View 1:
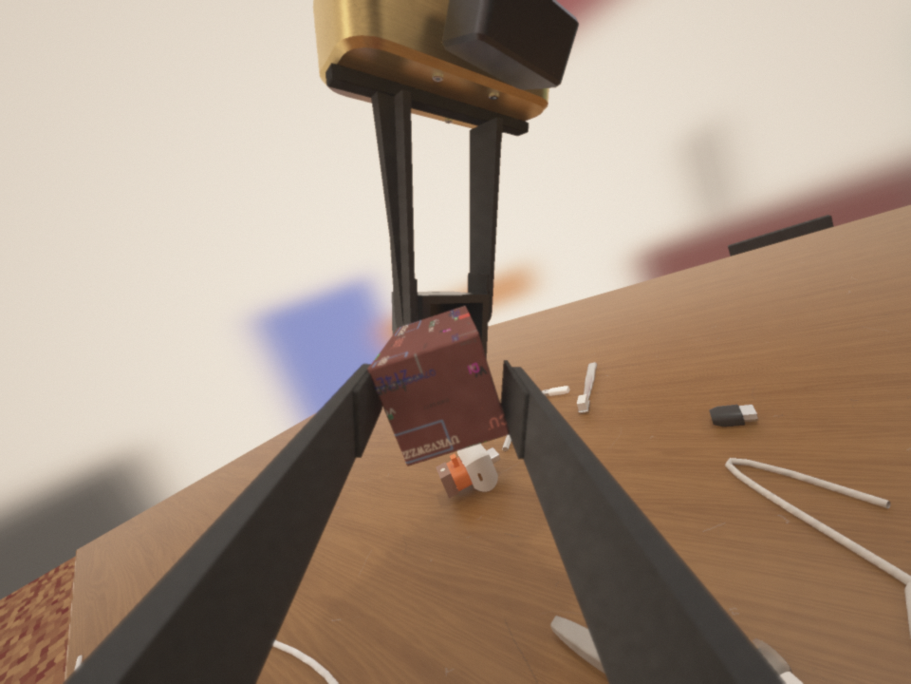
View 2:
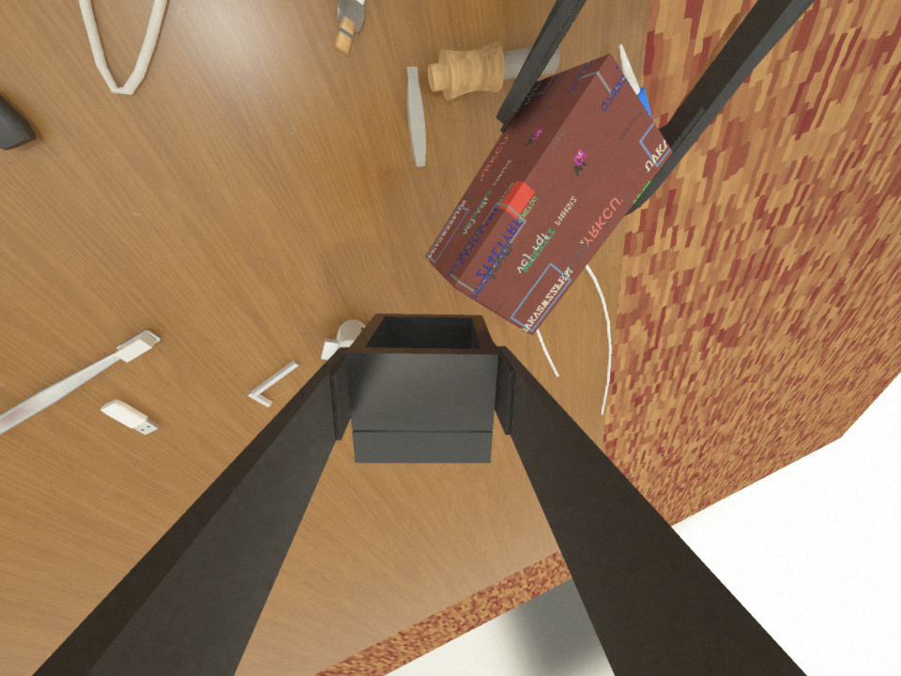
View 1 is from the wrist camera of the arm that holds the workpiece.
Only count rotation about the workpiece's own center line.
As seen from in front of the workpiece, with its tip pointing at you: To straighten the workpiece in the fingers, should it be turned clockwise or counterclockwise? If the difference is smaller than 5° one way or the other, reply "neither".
Counterclockwise
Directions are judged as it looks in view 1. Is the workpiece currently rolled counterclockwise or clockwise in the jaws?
Counterclockwise
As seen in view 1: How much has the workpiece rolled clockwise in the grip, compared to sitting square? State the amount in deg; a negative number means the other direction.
-20
